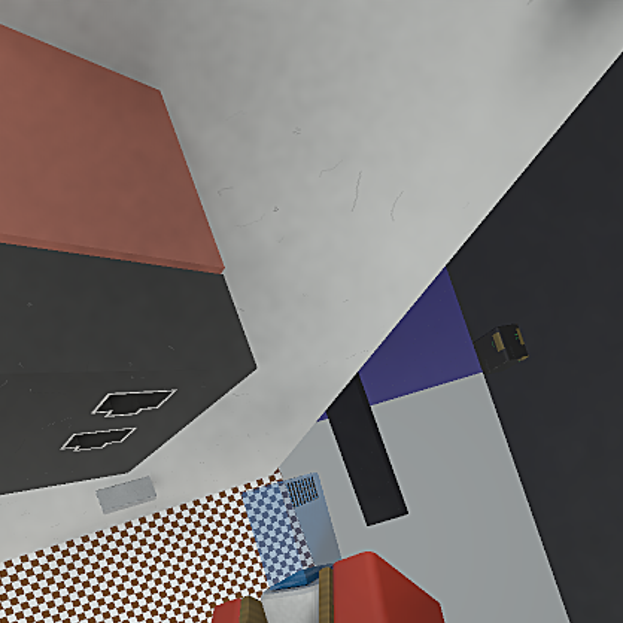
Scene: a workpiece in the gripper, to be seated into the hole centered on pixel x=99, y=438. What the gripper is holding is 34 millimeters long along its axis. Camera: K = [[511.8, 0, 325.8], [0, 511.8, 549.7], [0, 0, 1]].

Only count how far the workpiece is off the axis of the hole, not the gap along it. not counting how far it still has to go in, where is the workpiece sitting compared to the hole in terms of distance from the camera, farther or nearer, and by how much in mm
nearer, 34 mm
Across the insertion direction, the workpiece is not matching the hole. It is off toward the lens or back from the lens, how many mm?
Toward the lens, 34 mm.
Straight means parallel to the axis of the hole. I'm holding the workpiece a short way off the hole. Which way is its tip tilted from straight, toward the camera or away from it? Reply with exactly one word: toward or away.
toward
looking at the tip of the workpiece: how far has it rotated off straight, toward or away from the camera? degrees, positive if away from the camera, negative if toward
-7°
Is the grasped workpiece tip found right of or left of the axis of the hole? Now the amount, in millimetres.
Right, 26 mm
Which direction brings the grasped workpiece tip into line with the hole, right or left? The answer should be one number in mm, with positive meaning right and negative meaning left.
-26
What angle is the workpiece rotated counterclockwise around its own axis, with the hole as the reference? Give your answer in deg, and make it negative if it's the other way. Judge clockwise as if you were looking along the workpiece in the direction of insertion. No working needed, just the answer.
-14
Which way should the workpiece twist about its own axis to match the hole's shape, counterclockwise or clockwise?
Counterclockwise
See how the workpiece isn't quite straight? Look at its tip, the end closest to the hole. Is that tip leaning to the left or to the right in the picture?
Right
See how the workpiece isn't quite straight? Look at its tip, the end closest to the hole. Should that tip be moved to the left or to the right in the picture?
Left
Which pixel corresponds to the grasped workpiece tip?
(280, 481)
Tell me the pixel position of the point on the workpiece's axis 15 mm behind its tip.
(308, 576)
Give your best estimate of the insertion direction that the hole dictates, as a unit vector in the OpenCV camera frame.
[-0.34, -0.94, -0.04]
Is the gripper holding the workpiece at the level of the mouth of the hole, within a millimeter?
No
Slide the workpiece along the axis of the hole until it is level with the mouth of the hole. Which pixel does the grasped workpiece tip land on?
(224, 328)
